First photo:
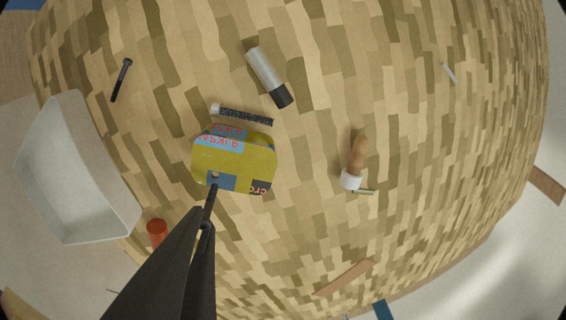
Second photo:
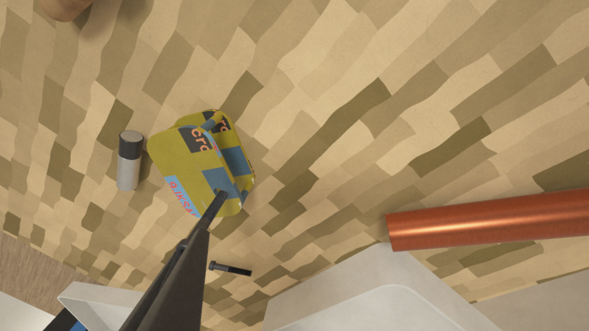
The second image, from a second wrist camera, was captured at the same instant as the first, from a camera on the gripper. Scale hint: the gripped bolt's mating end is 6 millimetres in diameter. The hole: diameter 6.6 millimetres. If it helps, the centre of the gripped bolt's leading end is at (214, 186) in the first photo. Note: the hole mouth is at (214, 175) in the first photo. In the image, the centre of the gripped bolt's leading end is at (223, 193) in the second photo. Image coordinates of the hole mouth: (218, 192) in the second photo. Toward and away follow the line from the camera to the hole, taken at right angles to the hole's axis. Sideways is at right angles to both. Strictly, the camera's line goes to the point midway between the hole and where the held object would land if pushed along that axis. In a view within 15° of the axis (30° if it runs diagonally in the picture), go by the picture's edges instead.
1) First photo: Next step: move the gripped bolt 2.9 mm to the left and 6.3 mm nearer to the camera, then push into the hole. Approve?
Yes. It's already straight, so go ahead.
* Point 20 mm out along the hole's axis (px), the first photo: (209, 190)
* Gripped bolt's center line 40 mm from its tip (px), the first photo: (203, 223)
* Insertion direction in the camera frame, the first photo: [-0.10, -0.44, 0.89]
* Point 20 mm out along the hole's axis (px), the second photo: (203, 214)
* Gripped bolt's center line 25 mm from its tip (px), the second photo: (203, 224)
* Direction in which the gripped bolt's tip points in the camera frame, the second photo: [0.15, -0.52, 0.84]
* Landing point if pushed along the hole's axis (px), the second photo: (226, 188)
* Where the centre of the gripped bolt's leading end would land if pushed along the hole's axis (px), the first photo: (216, 182)
